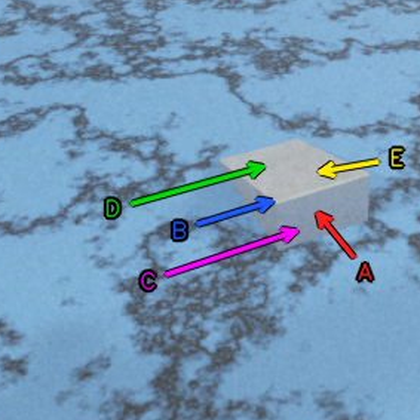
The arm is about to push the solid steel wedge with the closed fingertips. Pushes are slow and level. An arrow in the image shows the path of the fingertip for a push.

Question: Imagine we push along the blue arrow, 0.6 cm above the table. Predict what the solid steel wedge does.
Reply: It slides along with almost no turn.
